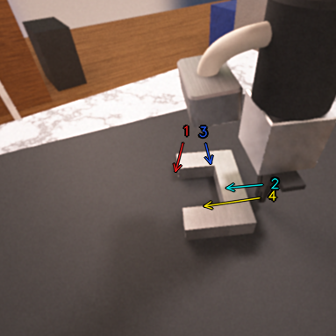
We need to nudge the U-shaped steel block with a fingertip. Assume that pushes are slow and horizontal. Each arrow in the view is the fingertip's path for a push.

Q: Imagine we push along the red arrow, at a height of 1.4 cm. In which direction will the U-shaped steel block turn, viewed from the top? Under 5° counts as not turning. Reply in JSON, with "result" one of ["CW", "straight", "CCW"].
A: {"result": "CCW"}
